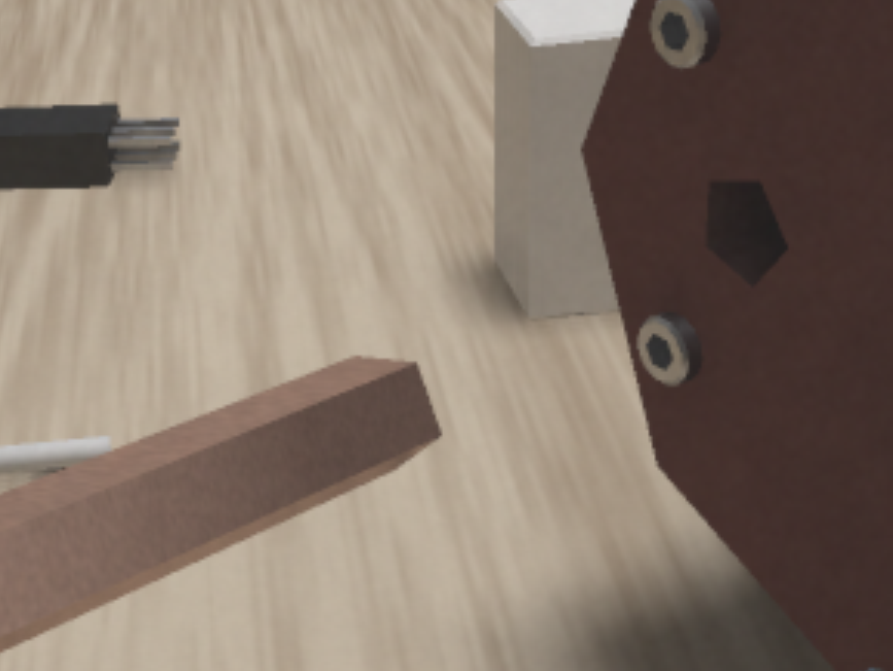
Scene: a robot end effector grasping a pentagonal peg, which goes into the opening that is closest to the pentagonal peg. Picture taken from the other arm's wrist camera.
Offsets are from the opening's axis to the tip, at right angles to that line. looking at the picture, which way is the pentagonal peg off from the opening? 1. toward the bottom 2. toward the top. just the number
1
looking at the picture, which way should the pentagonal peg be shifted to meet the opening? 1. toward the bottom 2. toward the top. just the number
2
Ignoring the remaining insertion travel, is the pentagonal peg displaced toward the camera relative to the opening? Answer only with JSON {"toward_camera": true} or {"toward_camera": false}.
{"toward_camera": true}
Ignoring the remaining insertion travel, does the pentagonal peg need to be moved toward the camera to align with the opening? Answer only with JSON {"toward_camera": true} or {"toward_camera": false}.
{"toward_camera": false}
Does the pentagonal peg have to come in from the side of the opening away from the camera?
No
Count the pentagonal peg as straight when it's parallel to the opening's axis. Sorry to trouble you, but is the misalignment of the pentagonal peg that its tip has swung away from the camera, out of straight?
Yes
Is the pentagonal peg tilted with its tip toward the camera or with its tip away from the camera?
It's tilted 21° with its tip away from the camera.
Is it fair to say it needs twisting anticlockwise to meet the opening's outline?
Yes
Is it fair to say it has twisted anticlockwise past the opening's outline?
No
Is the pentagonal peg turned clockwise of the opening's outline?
Yes.
